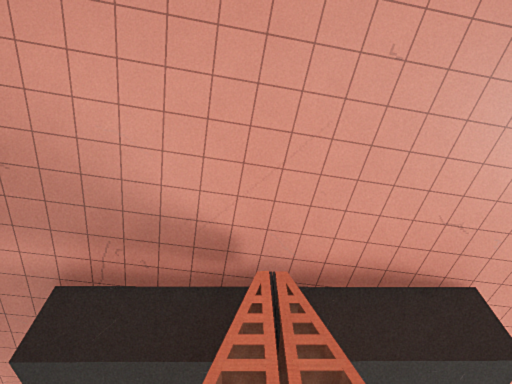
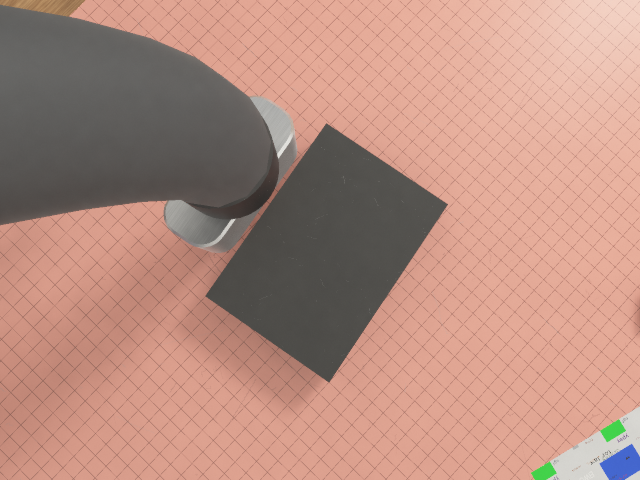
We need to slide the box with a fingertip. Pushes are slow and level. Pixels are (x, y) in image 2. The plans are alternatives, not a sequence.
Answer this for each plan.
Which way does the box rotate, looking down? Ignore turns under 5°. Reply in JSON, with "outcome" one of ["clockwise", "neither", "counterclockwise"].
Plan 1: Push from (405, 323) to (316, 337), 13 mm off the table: {"outcome": "clockwise"}
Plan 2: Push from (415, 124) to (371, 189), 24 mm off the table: {"outcome": "neither"}
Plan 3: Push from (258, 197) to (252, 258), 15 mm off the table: {"outcome": "counterclockwise"}
